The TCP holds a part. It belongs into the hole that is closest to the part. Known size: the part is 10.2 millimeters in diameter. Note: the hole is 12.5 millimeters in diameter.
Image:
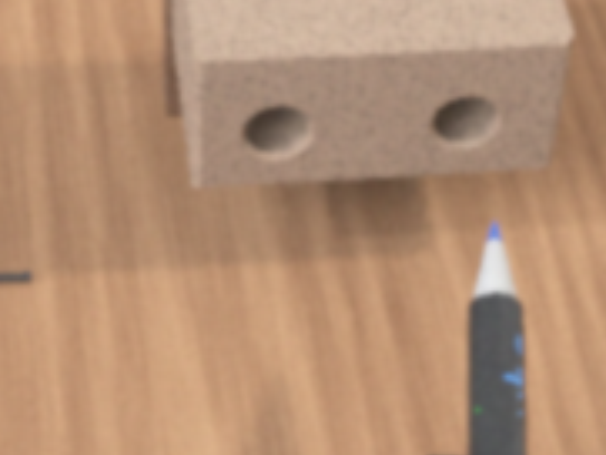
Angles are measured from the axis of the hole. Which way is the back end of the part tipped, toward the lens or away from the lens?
Toward the lens

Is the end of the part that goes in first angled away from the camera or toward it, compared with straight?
away

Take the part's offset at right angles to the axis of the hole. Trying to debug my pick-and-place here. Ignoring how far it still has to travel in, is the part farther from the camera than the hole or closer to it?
Closer

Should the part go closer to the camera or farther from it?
Farther

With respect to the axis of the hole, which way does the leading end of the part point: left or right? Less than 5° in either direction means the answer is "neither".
right

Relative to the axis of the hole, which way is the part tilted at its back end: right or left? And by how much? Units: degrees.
10° left
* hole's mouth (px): [465, 123]
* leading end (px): [494, 224]
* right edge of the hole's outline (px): [496, 115]
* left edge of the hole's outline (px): [434, 131]
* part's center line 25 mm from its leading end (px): [495, 324]
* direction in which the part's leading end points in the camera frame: [0.03, -0.70, 0.71]
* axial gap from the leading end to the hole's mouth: 29.6 mm
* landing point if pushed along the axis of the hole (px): [466, 114]
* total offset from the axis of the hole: 2.2 mm
